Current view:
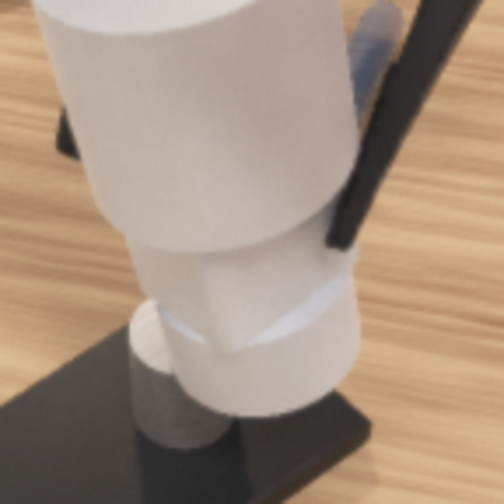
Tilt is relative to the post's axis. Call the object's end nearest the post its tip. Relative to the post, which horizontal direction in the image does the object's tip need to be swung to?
Left
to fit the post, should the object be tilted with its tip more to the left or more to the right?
left
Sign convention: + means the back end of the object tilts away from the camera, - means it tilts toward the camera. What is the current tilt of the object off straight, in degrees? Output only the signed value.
+4
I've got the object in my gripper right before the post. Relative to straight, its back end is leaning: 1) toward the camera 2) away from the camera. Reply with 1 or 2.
2
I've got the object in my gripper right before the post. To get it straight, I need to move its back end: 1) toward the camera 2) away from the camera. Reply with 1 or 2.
1
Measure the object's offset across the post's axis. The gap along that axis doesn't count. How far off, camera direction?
4 mm too close to the camera.
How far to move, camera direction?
4 mm away from the camera.
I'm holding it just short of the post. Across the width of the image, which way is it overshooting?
To the right.
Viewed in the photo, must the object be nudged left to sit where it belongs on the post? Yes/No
Yes
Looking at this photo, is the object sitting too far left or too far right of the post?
It's sitting too far right.
